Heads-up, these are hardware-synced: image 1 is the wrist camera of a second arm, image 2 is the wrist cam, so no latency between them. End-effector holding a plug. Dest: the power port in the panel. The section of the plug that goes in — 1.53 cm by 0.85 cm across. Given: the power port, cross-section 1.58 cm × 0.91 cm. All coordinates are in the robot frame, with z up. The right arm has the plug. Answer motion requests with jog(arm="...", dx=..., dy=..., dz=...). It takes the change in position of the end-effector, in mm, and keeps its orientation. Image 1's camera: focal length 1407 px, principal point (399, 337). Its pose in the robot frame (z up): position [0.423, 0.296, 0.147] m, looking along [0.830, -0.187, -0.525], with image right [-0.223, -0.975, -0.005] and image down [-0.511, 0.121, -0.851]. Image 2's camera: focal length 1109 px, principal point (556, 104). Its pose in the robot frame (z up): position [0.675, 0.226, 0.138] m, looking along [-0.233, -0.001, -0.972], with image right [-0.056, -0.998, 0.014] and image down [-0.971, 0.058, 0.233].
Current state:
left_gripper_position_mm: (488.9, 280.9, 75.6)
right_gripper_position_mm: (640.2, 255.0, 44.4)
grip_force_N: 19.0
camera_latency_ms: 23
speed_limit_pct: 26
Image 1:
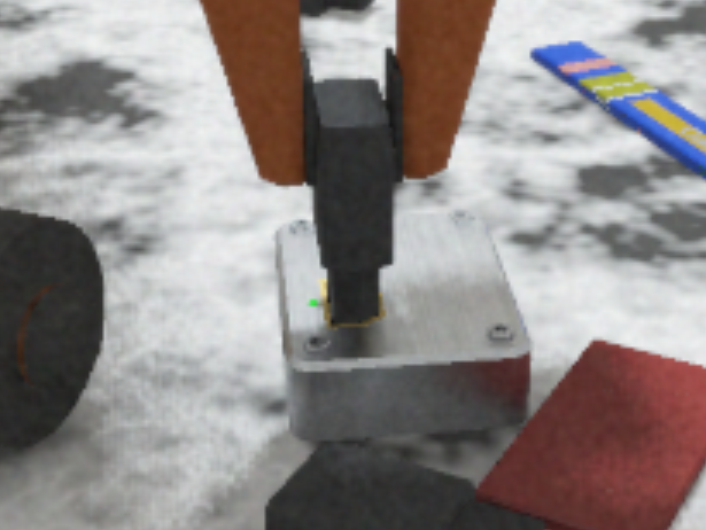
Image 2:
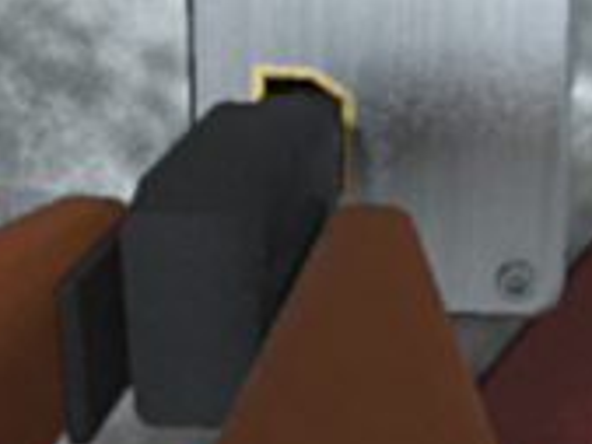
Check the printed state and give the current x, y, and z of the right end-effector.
(640.2, 255.0, 44.4)
